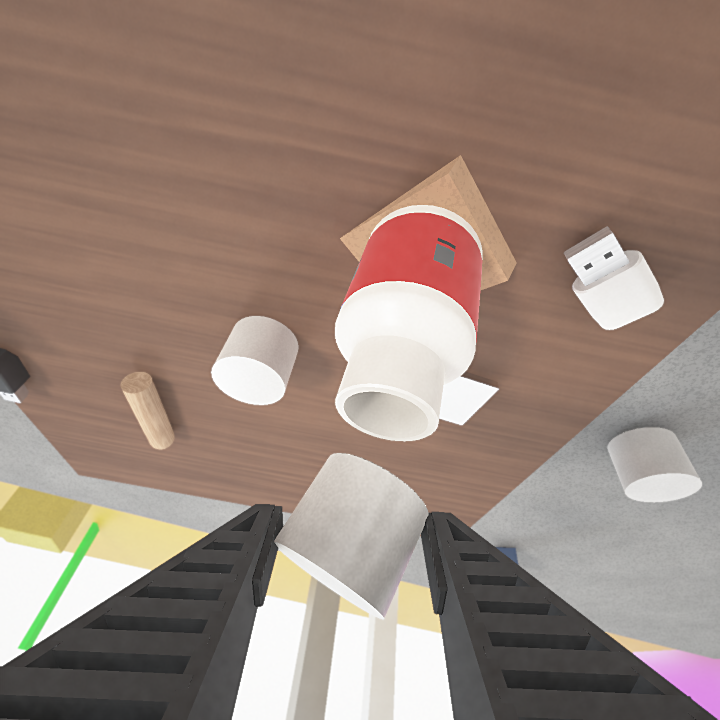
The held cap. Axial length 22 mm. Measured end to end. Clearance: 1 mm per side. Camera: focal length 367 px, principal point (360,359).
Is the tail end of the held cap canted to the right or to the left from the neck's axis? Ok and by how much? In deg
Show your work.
Leading end at (376,487)
20 mm back along its center line: (332,569)
If it were straight, that would be at (355,580)
The difference has a component of 25.3 px to the left
At about 4.77 px/mm, that's 25.3 / 4.77 = 5.3 mm
Its tail end leans asin(5.3 / 20) = 15° that way, so its leading end points to the right
=> left, 15 deg
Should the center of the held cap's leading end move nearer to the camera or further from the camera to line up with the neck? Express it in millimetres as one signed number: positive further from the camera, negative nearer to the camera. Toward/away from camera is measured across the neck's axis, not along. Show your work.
Leading end at (376,487), neck at (385,416)
Gap along the axis ≈ 9.1 mm
Pushed straight on, it lands at (384,452)
Its miss has a component of 35.2 px further from the camera
Scale that way ≈ 1.88 px/mm
Offset = 35.2 / 1.88 = 18.7 mm
=> -18.7
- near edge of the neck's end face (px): (390,389)
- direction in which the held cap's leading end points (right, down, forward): [0.49, -0.68, 0.54]
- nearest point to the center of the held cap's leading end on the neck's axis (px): (375,455)
